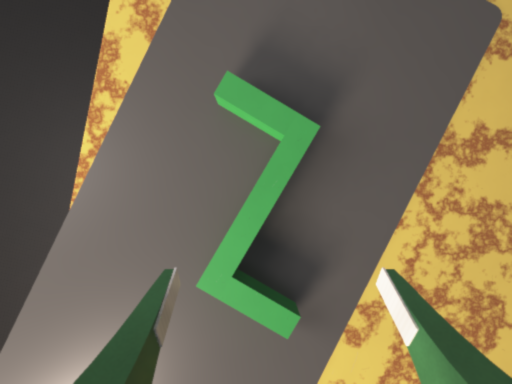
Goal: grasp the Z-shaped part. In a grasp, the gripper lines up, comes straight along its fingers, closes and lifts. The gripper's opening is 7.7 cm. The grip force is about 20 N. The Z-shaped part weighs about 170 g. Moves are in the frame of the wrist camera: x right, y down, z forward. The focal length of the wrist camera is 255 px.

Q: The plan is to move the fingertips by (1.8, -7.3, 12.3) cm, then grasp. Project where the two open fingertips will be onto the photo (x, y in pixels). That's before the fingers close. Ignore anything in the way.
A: (242, 144) and (330, 145)

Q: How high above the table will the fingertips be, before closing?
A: 2.0 cm

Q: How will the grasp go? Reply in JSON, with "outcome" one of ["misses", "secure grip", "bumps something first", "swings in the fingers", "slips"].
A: {"outcome": "swings in the fingers"}

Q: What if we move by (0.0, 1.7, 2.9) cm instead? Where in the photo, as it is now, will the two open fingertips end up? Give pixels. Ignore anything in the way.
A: (196, 291) and (350, 290)

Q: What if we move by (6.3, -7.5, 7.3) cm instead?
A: (306, 128) and (420, 128)

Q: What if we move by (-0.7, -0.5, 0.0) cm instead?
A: (160, 262) and (361, 262)

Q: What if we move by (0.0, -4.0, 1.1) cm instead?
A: (186, 172) and (366, 173)

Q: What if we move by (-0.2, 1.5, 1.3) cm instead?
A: (184, 300) and (360, 300)

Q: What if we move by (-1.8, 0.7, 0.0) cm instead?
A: (131, 294) and (331, 293)
